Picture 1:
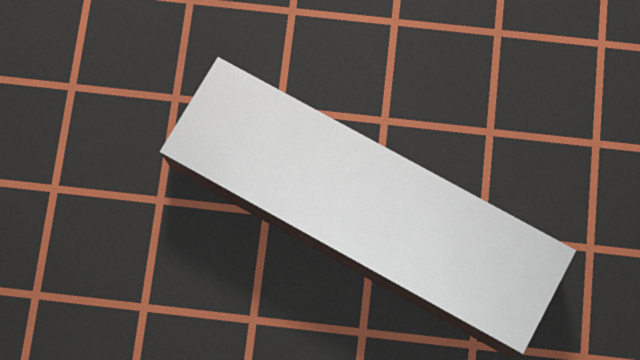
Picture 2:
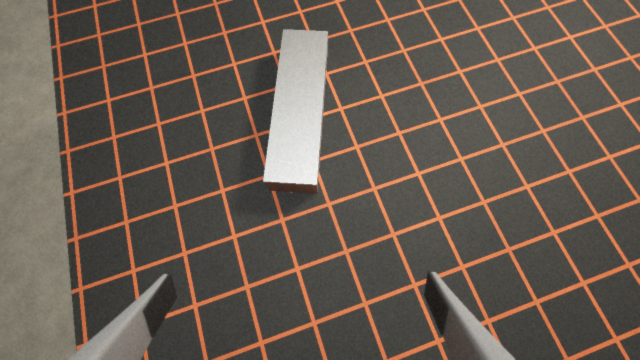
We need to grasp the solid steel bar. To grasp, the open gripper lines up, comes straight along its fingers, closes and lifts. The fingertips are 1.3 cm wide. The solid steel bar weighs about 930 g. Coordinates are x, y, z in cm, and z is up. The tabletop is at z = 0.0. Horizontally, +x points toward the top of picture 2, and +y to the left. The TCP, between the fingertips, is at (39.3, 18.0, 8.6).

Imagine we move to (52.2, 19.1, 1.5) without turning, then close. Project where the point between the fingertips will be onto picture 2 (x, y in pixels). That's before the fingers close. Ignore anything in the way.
(295, 106)

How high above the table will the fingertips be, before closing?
1.5 cm

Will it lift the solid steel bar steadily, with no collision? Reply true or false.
true

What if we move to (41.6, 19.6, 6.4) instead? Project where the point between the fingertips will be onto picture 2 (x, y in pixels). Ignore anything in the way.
(271, 235)
